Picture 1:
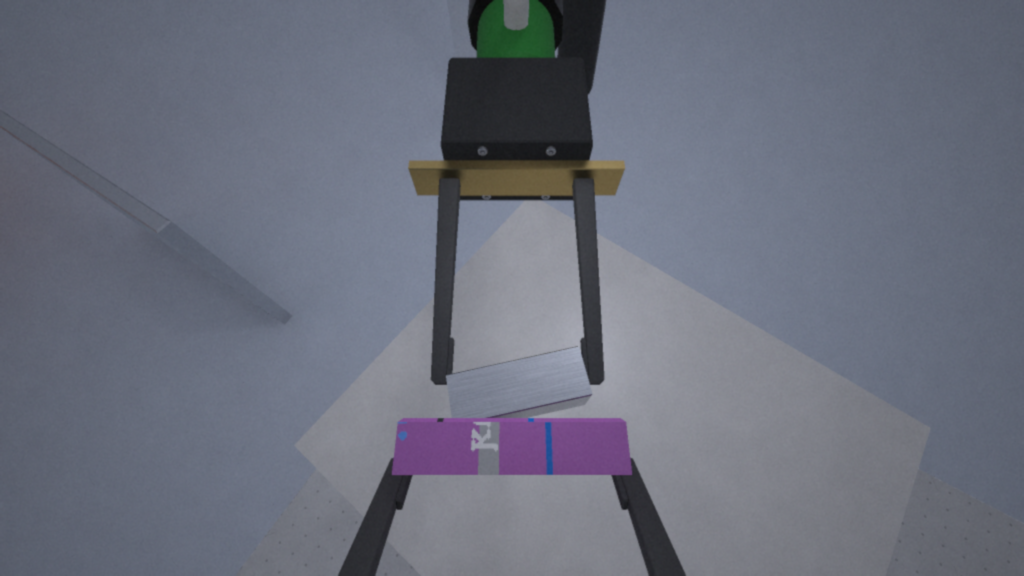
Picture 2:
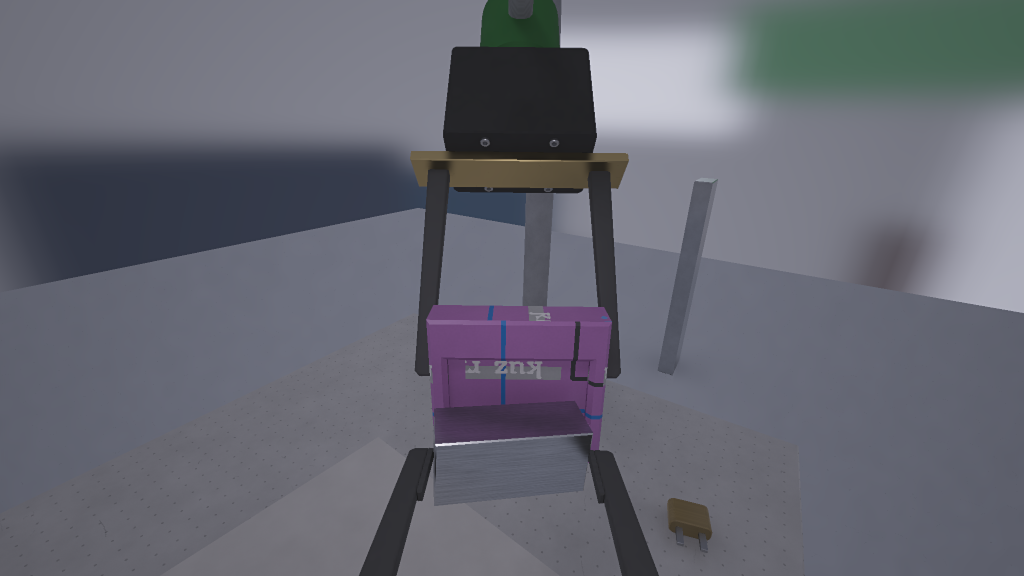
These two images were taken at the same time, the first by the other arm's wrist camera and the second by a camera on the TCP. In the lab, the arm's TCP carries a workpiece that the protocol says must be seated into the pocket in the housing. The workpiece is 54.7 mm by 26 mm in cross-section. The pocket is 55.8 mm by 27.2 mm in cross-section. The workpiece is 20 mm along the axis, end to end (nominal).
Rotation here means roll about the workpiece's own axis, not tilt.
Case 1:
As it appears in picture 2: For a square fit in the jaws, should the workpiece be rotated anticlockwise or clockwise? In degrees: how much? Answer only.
anticlockwise, 3.8 degrees
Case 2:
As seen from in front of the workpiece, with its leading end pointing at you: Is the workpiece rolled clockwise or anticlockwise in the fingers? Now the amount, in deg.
anticlockwise, 3.8 degrees
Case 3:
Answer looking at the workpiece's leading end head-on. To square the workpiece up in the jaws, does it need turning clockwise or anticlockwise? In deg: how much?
clockwise, 3.8 degrees
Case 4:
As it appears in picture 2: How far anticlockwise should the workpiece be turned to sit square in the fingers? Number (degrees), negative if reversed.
3.8
